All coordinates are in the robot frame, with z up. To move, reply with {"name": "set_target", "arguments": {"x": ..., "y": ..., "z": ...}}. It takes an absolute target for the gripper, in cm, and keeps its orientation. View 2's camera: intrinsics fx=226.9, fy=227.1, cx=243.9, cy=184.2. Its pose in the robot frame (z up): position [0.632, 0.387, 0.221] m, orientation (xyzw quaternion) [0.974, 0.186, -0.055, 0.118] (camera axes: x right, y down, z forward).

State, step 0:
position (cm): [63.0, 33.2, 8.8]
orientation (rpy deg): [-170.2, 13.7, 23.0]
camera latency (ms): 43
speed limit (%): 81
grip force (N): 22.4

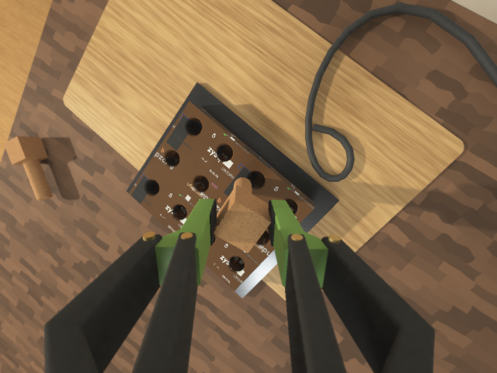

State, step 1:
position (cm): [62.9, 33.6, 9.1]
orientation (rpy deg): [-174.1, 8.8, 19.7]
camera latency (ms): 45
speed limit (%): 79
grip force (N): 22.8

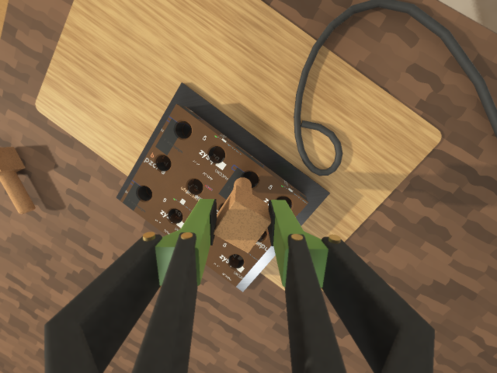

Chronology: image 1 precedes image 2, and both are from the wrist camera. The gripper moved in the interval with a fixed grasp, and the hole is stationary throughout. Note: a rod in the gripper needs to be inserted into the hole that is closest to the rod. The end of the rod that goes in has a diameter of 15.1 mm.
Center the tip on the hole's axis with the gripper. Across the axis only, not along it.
{"name": "set_target", "arguments": {"x": 63.3, "y": 34.1, "z": 9.1}}
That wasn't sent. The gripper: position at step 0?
[63.0, 33.2, 8.8]
